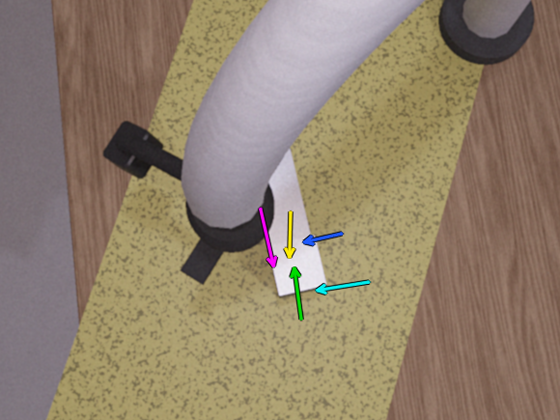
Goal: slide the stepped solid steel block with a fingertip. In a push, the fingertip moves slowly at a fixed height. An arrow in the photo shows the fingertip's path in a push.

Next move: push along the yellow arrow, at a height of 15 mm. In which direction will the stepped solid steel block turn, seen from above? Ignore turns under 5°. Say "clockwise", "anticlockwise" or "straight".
straight
